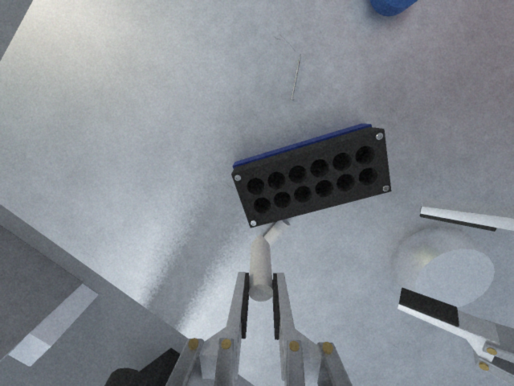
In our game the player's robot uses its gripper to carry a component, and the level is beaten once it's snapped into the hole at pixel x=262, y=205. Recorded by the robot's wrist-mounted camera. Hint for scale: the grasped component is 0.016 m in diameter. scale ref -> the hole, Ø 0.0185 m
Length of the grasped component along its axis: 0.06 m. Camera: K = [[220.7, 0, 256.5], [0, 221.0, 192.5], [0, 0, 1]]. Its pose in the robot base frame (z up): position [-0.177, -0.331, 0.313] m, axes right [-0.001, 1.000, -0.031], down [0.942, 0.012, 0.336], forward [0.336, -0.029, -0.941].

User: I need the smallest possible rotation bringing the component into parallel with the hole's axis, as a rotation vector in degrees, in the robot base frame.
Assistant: [2, -6, 0]
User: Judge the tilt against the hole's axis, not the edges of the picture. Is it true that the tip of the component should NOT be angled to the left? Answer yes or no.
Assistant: yes
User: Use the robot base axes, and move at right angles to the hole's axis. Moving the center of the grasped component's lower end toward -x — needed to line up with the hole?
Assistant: Yes
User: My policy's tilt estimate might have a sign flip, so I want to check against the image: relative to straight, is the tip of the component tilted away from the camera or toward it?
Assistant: The tip is tilted toward the camera.
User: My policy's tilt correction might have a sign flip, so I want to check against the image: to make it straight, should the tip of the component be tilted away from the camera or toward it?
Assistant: The tip should be tilted away from the camera.
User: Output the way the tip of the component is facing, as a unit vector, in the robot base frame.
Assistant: [-0.11, -0.03, -0.99]
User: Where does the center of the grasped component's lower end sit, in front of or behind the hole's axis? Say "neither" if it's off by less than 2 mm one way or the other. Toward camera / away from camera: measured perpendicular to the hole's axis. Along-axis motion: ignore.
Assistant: Behind
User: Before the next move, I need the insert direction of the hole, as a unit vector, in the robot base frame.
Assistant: [0.00, 0.00, -1.00]
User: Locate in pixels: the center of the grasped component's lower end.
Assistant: (260, 236)
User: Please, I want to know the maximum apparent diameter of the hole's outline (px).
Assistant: 17
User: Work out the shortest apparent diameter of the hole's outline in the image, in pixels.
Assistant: 16
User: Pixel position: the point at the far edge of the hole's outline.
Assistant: (261, 213)
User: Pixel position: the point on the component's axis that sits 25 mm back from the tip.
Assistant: (260, 255)
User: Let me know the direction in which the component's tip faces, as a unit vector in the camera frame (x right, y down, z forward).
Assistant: [0.00, -0.44, 0.90]
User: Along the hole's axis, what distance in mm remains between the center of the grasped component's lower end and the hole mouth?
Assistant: Unclear at this size: about 39 to 64 mm. A closer look would settle it.
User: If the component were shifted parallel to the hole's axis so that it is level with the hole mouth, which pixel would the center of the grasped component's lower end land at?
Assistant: (260, 215)
